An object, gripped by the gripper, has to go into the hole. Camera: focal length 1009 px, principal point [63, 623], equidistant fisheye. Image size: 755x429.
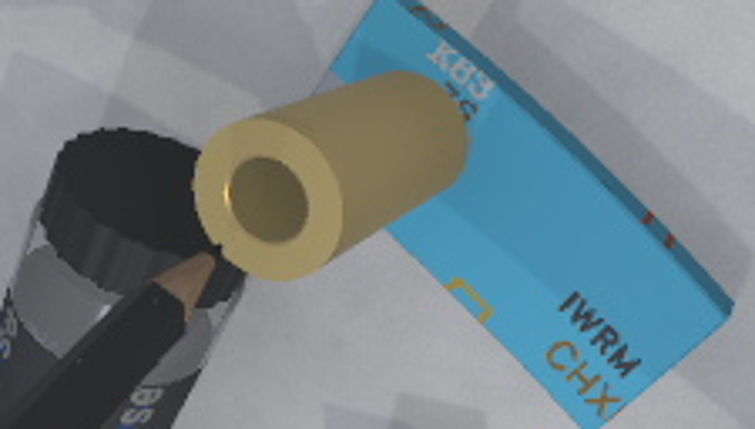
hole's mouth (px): [265, 201]
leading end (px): [220, 246]
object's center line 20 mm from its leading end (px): [145, 322]
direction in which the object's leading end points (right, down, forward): [0.55, -0.70, 0.45]
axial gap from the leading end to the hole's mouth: 2.1 mm
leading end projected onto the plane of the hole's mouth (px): [228, 241]

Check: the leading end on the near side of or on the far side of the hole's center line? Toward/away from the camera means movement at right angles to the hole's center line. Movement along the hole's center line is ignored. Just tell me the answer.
far side

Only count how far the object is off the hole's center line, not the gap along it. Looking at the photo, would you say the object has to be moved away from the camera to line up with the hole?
No

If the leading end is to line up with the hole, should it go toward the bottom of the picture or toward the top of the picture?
up

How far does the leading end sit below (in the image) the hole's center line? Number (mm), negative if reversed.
2.6

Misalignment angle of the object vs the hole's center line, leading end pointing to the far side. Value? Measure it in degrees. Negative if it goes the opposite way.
-2

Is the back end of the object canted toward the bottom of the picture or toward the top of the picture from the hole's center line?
down

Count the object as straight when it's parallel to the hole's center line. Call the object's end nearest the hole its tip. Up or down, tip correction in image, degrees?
Down 11°
